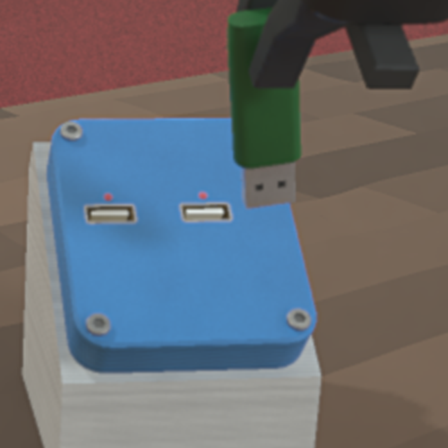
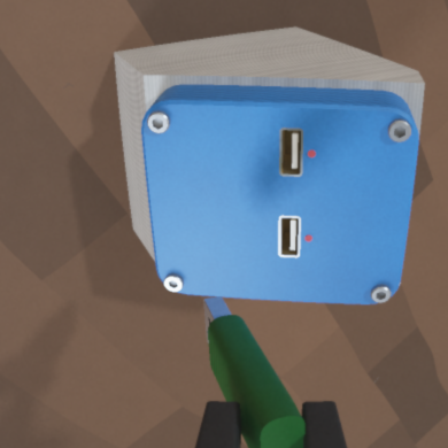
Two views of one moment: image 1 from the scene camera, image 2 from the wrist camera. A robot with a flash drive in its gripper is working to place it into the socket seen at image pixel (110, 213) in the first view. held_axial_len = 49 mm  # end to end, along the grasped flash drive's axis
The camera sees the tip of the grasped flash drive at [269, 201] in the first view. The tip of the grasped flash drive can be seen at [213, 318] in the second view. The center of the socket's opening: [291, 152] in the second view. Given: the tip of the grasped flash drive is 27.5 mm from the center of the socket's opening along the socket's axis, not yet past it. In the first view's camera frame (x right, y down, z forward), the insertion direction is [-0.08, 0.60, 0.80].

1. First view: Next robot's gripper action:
Tilt the flash drive's back end 18° right and 19° to the near side, pivoting on its tip. Shift the flash drive 36.3 mm left and 2.5 mm to the far side. Then slide it straight in.
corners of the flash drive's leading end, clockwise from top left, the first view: [242, 200], [291, 193], [296, 202], [246, 210]
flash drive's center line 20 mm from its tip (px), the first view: [266, 128]
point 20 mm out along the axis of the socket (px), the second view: [286, 189]
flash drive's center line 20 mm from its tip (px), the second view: [236, 362]
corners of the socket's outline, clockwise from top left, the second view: [282, 129], [301, 130], [300, 174], [281, 173]
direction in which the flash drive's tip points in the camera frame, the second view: [-0.33, -0.24, 0.91]
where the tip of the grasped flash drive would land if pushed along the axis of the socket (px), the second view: [230, 255]
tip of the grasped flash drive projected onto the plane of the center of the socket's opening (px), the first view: [244, 264]

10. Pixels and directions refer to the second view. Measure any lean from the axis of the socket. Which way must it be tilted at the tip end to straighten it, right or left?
right

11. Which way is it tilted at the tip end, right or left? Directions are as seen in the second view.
left
